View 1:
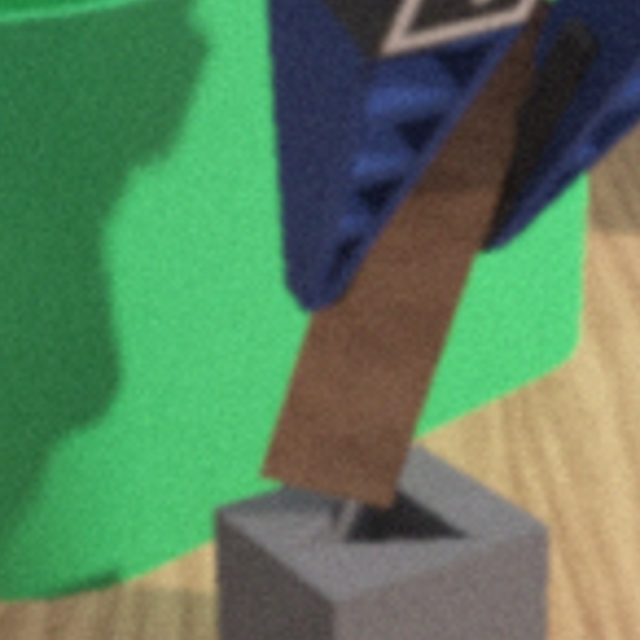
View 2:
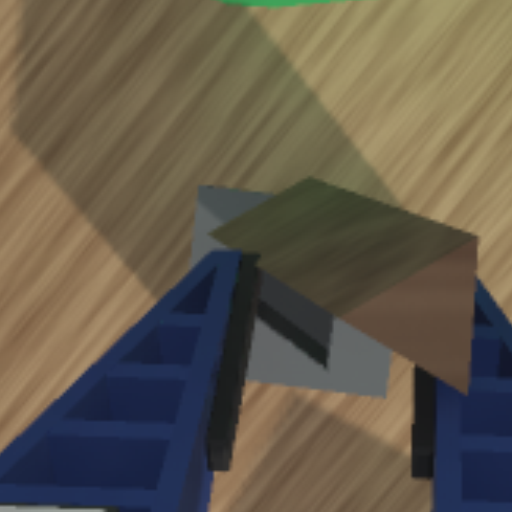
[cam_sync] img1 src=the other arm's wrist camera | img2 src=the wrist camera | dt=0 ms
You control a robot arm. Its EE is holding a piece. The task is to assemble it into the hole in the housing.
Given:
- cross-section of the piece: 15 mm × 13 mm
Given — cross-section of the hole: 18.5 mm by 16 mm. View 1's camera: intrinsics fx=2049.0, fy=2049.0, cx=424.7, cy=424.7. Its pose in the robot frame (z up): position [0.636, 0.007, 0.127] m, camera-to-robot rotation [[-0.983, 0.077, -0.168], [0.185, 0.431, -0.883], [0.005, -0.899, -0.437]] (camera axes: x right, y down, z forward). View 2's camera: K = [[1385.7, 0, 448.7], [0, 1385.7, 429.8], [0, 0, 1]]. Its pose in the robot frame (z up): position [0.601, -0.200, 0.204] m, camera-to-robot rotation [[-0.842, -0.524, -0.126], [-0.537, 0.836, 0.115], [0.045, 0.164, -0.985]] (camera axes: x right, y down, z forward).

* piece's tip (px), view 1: (317, 478)
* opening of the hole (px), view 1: (380, 517)
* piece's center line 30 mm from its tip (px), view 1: (403, 219)
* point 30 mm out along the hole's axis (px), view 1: (378, 255)
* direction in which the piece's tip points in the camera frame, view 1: [-0.31, 0.91, 0.28]
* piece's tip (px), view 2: (273, 234)
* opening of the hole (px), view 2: (293, 293)
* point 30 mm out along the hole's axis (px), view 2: (275, 311)
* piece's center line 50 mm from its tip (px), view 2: (405, 304)
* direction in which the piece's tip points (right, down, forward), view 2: [-0.36, -0.26, 0.89]
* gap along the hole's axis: 2.6 mm
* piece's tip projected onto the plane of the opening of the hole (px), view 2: (275, 234)
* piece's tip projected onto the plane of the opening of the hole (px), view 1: (318, 499)
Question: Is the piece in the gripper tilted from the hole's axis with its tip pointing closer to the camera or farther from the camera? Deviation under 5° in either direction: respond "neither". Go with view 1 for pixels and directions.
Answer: closer
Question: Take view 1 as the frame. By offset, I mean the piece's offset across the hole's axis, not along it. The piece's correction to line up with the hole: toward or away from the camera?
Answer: Toward
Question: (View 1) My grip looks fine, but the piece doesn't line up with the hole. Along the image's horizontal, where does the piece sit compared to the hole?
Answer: To the left of it.
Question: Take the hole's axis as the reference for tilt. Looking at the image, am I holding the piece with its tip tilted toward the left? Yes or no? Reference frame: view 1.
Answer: Yes
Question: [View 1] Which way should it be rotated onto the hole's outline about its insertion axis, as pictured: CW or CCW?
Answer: CW
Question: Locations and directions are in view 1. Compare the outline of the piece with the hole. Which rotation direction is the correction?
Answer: Clockwise
